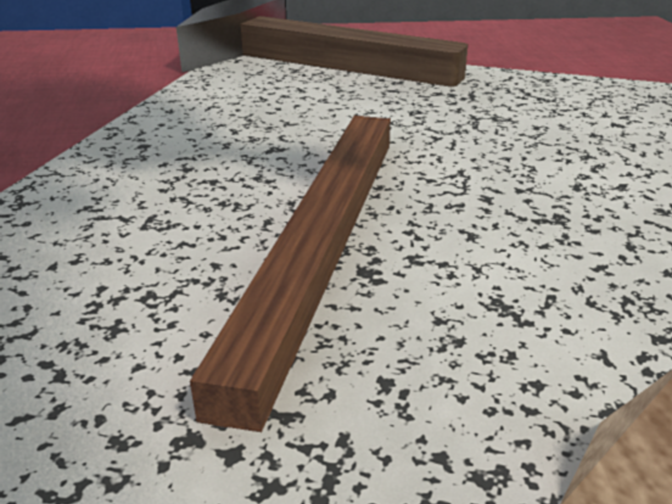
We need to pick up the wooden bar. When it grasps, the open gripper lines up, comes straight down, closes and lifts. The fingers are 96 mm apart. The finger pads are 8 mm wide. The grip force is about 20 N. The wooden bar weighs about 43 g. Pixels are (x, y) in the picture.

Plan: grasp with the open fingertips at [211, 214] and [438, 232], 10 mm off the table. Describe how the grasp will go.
It's held firmly, and lifts cleanly.
